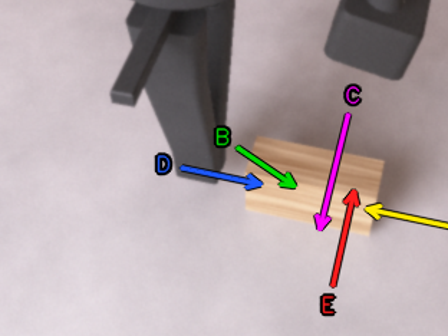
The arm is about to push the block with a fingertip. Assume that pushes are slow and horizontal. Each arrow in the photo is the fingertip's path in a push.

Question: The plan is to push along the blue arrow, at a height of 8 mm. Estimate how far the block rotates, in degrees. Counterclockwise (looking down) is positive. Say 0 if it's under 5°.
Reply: 0
